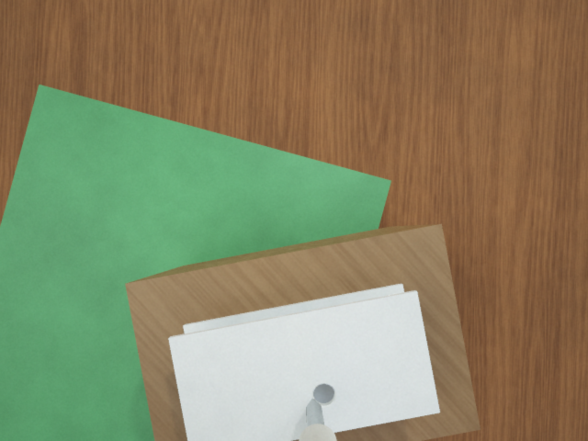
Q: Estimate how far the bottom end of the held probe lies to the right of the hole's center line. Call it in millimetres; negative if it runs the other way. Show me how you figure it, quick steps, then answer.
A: Leading end at x=312, y=399, hole at x=324, y=395
Gap along the axis ≈ 2.7 mm
Pushed straight in, it lands at x=312, y=396
Its miss has a component of 11.7 px left
Scale that way ≈ 2.59 px/mm
Offset = 11.7 / 2.59 = 4.5 mm
=> -4.5
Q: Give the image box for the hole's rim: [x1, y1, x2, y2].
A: [313, 384, 335, 406]
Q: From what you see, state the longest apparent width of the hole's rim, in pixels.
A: 22 px
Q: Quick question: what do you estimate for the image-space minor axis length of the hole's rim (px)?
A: 22 px
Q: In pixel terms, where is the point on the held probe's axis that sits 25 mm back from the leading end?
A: x=316, y=432
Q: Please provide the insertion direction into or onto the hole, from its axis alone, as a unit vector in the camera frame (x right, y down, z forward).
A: [0.00, 0.00, 1.00]
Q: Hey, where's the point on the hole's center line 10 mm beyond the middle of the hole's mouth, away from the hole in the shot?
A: x=326, y=406
